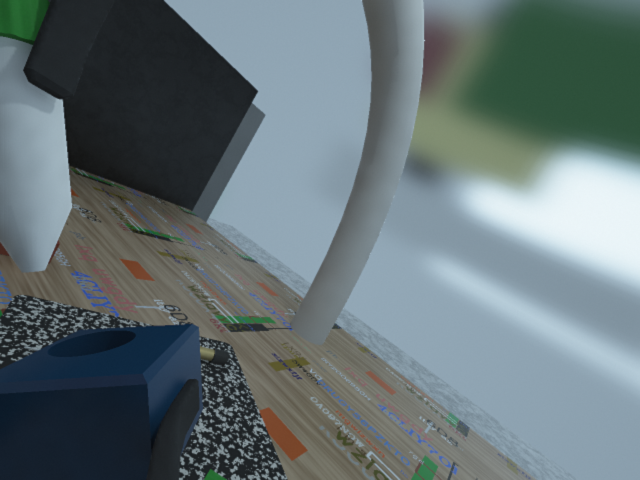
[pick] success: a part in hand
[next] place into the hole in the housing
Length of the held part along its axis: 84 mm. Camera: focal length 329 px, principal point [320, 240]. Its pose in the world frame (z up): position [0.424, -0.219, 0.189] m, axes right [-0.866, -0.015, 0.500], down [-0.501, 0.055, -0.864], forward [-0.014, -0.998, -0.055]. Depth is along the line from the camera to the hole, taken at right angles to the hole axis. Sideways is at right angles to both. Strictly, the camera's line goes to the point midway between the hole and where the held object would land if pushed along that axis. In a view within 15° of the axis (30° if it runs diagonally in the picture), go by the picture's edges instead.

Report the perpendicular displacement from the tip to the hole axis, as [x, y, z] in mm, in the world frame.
[-9.6, -10.0, 5.9]

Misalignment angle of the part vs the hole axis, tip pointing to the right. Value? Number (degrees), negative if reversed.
+1

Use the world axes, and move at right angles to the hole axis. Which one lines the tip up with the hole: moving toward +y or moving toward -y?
-y

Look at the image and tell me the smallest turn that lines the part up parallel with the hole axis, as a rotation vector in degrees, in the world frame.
[0, -1, 0]

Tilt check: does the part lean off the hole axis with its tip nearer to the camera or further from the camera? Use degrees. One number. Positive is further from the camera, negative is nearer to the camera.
-1
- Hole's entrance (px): [94, 342]
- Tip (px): [33, 271]
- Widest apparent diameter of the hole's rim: 90 px
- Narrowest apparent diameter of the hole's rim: 20 px
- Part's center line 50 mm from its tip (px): [19, 116]
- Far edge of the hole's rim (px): [91, 333]
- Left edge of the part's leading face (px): [21, 272]
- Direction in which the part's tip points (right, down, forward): [0.05, 1.00, 0.05]
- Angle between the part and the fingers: 20°
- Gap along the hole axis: 27.8 mm
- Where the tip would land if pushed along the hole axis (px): [39, 353]
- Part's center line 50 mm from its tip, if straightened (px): [21, 116]
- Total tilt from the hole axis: 1°
